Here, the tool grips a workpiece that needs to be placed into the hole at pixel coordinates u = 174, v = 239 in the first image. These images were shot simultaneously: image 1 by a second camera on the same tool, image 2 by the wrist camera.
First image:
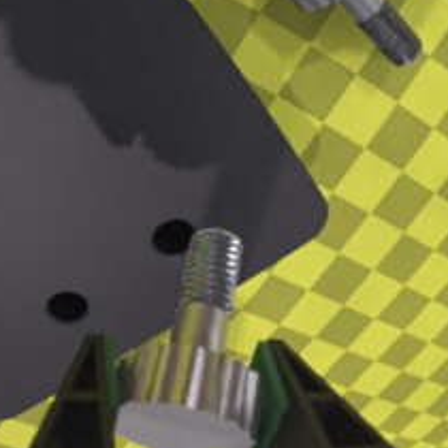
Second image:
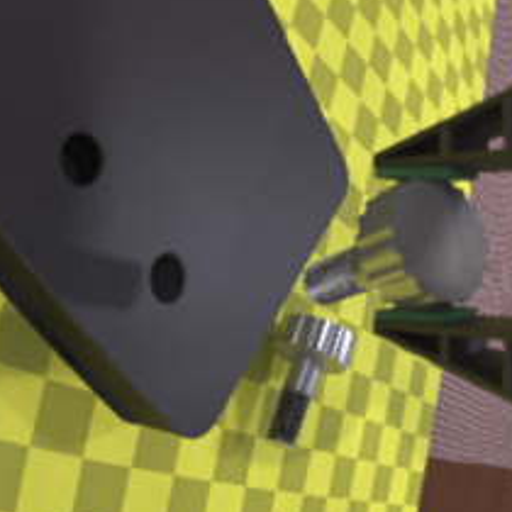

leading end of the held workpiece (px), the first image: (216, 243)
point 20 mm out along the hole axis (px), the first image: (187, 292)
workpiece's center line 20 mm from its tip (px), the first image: (199, 336)
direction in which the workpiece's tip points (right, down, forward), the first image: [0.24, -0.77, 0.60]
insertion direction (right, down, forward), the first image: [-0.06, -0.56, 0.83]
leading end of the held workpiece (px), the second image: (320, 283)
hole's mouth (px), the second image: (169, 278)
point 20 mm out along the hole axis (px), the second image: (237, 281)
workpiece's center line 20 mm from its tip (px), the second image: (378, 261)
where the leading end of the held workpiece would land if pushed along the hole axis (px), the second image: (224, 279)
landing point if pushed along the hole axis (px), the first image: (192, 173)
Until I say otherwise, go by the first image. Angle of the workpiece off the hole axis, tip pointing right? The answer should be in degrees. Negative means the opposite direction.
22
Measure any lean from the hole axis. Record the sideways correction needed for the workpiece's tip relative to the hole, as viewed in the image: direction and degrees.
Left, 22°
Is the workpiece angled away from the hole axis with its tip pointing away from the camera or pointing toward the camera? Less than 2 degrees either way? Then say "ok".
toward
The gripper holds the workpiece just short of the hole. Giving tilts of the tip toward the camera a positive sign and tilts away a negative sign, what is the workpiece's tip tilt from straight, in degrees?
+13°
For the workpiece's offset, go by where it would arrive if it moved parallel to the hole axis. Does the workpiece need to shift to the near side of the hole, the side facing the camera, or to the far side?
far
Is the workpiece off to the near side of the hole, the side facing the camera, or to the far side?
near
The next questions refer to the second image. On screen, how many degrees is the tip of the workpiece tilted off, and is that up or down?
13°, down
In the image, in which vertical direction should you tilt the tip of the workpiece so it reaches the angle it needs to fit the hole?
Up
